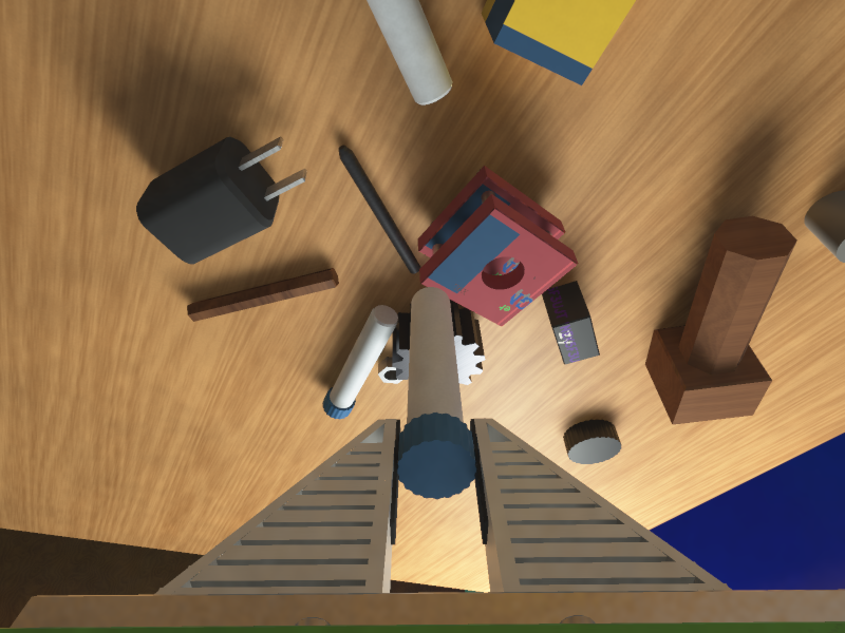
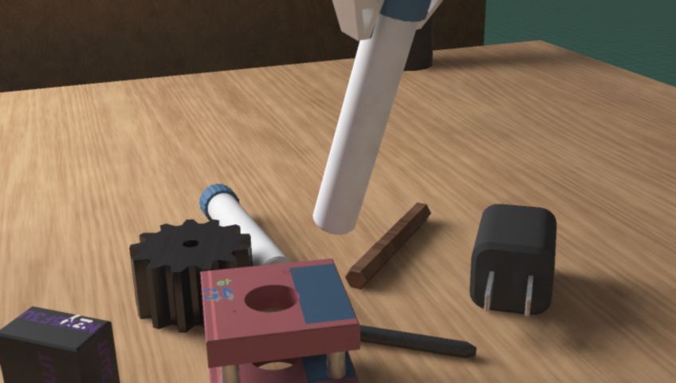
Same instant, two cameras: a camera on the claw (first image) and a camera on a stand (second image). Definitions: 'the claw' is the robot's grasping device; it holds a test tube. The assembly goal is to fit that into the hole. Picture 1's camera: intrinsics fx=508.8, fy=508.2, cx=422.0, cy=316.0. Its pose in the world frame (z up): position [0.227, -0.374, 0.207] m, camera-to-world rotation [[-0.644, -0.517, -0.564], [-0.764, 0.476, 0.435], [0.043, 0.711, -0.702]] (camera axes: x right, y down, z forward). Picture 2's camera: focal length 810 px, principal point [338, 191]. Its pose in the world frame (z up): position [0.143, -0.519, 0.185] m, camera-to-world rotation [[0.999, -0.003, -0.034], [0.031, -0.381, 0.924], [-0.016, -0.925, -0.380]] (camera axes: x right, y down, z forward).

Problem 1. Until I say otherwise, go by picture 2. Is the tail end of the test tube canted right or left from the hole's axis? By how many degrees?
right, 14°
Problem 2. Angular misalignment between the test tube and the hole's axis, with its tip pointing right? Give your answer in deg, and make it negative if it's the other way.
-14
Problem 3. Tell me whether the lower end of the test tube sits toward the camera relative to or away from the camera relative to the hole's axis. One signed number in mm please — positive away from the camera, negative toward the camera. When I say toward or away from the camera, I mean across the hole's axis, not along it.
+18
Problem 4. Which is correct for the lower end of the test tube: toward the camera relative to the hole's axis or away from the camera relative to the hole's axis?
away
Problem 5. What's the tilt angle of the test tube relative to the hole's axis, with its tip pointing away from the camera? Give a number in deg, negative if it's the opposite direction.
+11
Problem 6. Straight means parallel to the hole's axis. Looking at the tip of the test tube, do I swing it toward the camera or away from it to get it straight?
Toward
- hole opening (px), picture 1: [503, 273]
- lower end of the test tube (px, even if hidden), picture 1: [430, 303]
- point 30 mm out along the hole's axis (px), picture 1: [518, 337]
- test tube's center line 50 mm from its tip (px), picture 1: [434, 395]
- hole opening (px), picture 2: [271, 298]
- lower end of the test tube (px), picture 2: [333, 222]
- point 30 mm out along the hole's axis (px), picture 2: [266, 197]
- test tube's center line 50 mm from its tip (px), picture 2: [378, 67]
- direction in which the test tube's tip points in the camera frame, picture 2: [-0.23, 0.82, 0.52]
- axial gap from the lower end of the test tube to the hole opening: 14 mm
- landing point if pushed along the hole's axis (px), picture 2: [334, 264]
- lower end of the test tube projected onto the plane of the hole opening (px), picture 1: [428, 276]
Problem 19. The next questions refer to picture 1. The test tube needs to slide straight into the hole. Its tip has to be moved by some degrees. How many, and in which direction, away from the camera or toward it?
18 degrees, toward the camera.
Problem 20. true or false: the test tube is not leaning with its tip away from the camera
false
